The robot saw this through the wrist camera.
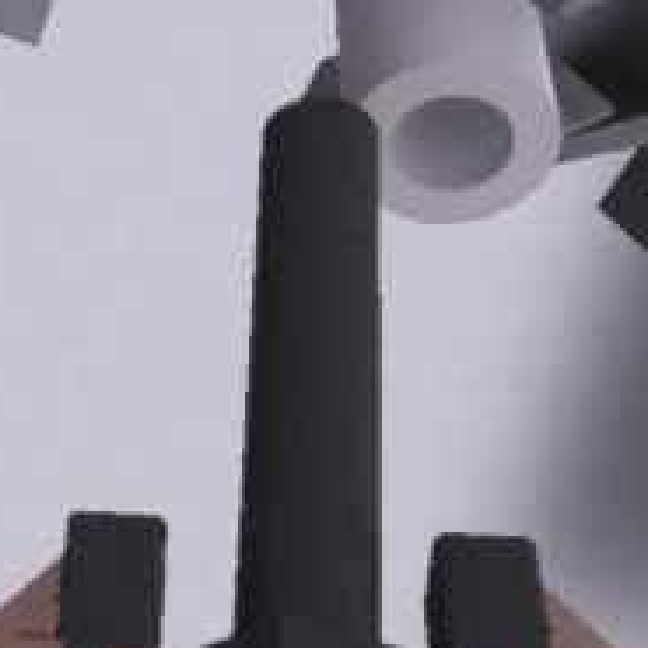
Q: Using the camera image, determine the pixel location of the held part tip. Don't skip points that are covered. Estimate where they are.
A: (320, 139)
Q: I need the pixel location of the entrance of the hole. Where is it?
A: (452, 144)
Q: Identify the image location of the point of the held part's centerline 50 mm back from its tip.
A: (307, 603)
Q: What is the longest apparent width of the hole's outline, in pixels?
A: 126 px
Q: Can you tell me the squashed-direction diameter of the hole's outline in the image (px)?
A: 94 px
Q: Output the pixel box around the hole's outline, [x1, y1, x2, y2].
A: [389, 95, 515, 191]
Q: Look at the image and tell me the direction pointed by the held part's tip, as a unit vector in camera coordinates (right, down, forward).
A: [0.11, -0.74, 0.67]
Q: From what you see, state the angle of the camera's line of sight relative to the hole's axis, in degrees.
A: 40°
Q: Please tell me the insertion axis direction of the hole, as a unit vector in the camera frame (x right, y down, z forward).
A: [0.07, -0.67, 0.74]
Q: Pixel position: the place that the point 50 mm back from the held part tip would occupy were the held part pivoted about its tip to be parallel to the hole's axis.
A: (342, 569)
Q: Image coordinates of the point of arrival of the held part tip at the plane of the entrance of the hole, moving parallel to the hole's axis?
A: (320, 131)
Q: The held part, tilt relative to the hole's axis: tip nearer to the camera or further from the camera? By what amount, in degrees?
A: nearer, 5°
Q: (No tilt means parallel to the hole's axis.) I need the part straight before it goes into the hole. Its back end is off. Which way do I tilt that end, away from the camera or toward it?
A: Toward the camera.
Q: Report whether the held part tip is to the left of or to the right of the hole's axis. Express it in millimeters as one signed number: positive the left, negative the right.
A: 12.1
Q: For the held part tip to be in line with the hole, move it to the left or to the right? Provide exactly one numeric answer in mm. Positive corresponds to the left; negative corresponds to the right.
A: -12.1
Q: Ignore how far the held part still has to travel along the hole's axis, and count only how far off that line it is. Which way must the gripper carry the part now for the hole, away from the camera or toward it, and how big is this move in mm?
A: Away from the camera, 3.2 mm.
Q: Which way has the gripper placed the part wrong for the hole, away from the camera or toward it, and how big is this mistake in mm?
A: Toward the camera, 3.2 mm.
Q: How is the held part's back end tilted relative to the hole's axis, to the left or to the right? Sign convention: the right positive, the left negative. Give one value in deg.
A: -3
